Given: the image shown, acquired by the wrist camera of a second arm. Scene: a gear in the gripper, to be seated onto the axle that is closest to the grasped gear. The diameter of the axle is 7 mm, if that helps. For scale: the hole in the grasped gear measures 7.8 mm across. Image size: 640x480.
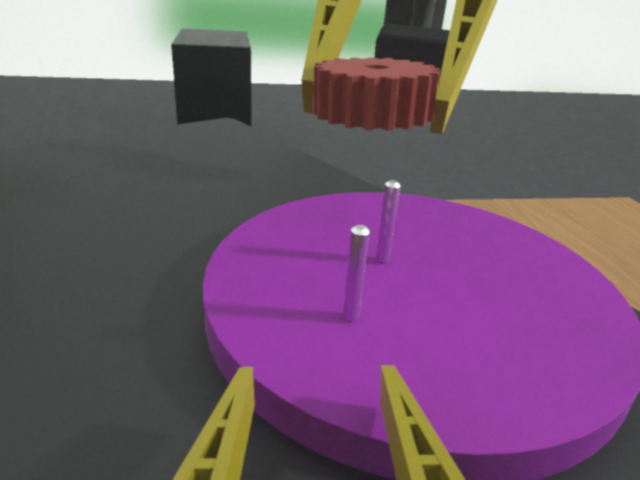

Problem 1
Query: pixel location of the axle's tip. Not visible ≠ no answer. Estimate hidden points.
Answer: (360, 227)
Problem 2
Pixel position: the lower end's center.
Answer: (373, 114)
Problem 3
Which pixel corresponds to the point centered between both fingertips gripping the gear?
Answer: (372, 107)
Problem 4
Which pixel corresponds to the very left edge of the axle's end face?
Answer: (355, 226)
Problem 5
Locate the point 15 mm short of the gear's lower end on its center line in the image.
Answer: (376, 67)
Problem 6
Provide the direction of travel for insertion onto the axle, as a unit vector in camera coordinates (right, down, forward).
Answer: [-0.06, 0.88, 0.48]
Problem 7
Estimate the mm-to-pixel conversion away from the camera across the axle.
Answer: 1.2
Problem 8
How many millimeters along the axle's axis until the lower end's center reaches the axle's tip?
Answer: 43 mm
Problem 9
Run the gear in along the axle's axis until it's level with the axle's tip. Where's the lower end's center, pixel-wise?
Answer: (360, 227)
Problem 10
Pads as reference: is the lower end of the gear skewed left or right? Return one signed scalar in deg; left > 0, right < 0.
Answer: -4
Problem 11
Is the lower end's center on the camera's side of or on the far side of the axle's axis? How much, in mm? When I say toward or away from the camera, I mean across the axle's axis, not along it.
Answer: 0 mm
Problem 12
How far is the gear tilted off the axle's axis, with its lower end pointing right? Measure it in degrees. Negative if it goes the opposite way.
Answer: 2
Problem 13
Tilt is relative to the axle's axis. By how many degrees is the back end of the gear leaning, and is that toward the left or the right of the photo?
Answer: 2°, toward the left.
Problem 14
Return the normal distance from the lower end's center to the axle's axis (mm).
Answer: 0 mm
